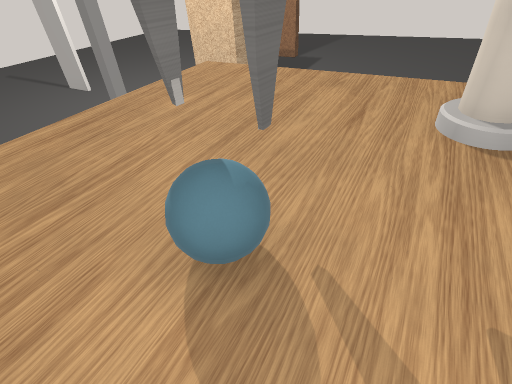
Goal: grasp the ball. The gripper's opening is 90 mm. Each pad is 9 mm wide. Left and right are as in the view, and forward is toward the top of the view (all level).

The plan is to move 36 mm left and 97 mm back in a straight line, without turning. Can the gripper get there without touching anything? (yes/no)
no
